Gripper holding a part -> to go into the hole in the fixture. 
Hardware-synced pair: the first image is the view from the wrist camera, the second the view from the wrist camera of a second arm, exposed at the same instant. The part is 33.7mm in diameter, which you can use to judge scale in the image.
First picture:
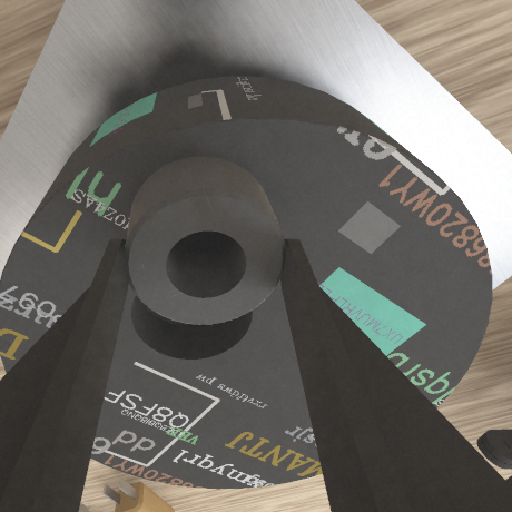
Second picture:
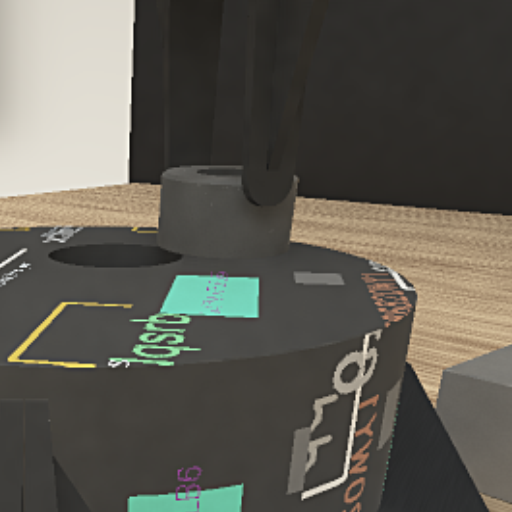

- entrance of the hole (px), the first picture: (192, 316)
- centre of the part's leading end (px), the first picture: (200, 223)
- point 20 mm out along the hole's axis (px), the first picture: (192, 370)
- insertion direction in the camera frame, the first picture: [-0.03, -0.56, 0.83]
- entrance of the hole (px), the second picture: (115, 254)
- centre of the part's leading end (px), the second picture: (221, 245)
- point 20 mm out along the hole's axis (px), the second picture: (117, 172)
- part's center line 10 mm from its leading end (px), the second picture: (225, 205)
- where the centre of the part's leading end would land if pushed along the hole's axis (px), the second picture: (221, 248)
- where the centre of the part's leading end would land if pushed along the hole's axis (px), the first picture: (200, 222)

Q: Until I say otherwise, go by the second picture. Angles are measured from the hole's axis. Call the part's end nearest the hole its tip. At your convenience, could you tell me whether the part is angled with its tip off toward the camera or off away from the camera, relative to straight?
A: Away

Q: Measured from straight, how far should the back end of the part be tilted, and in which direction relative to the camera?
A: 2°, away from the camera

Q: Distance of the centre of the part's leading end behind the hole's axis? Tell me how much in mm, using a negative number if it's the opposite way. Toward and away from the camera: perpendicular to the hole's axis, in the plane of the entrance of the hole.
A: 12.8

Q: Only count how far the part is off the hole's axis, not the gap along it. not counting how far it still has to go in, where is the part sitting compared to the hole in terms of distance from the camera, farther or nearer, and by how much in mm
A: farther, 12.8 mm

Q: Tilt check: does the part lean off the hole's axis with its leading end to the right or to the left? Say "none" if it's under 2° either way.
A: none

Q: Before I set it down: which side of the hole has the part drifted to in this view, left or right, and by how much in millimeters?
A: Right, 27.0 millimeters
